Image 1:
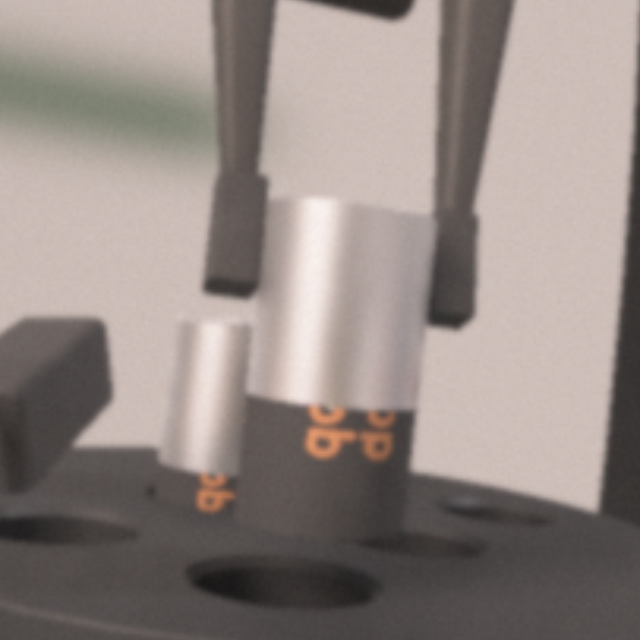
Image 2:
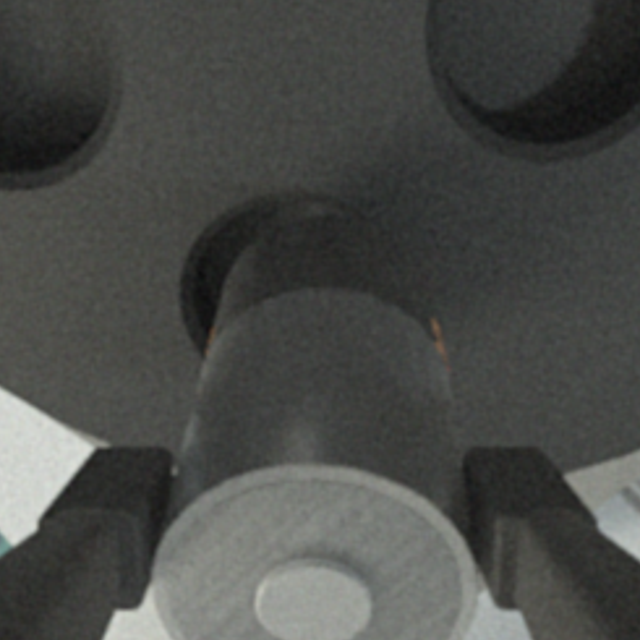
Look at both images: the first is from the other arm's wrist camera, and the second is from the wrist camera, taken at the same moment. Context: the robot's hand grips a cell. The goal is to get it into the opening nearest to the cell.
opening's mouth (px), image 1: (285, 579)
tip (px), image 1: (319, 523)
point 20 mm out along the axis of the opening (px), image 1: (299, 475)
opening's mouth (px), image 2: (294, 304)
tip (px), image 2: (329, 317)
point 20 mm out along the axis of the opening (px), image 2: (289, 366)
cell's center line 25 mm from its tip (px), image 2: (324, 406)
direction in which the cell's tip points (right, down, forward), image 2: [0.02, -0.59, 0.81]
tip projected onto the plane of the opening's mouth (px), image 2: (329, 287)
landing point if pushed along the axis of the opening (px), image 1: (312, 576)
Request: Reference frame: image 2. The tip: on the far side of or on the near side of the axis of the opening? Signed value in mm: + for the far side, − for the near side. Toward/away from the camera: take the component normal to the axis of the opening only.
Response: -3
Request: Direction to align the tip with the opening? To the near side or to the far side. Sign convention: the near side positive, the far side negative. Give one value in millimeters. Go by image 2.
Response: -3
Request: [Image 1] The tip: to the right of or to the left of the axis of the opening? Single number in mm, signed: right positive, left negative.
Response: +5
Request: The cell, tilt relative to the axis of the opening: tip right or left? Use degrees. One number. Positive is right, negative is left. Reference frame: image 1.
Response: +1
